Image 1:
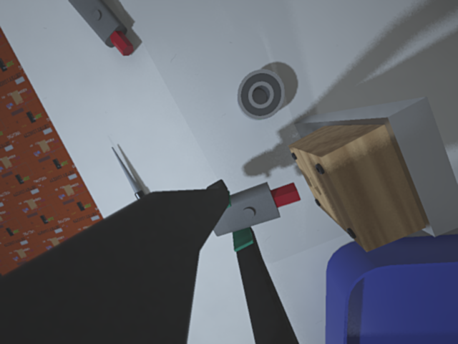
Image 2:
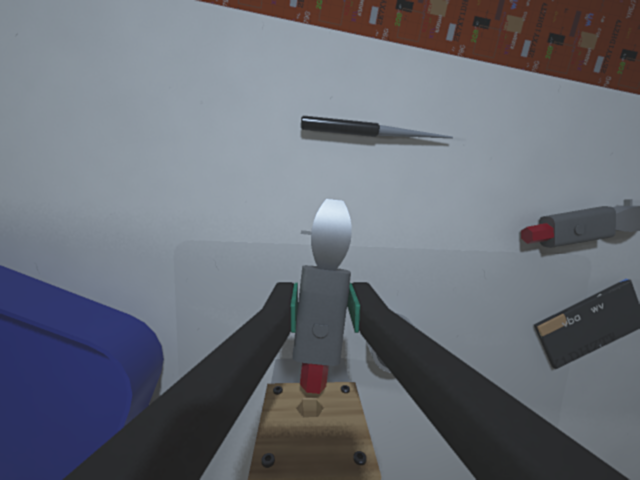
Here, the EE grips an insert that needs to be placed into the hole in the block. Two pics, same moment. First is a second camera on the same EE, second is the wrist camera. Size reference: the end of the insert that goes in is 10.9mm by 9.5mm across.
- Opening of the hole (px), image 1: (314, 186)
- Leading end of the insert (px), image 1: (297, 191)
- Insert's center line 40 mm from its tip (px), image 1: (226, 215)
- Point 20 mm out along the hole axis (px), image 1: (278, 204)
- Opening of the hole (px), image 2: (309, 407)
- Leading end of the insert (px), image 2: (312, 386)
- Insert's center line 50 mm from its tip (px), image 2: (326, 265)
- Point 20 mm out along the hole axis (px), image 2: (309, 362)
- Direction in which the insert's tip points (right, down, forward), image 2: [-0.11, 0.99, 0.07]
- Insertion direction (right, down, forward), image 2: [0.00, 0.99, 0.17]
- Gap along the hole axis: 8.6 mm
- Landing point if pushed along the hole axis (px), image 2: (312, 405)
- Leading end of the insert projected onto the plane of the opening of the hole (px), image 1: (313, 183)

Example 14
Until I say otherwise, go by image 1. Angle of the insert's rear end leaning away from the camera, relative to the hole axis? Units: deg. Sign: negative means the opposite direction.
2.4

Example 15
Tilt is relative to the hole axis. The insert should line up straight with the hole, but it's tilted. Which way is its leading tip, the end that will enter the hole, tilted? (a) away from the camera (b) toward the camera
b

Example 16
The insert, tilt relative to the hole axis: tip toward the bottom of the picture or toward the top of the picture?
Down

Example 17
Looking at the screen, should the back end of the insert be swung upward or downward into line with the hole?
downward

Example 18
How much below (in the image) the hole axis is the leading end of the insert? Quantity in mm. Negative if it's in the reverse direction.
-1.5

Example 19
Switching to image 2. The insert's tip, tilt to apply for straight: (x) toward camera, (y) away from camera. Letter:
y

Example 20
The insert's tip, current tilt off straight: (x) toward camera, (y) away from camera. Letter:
x
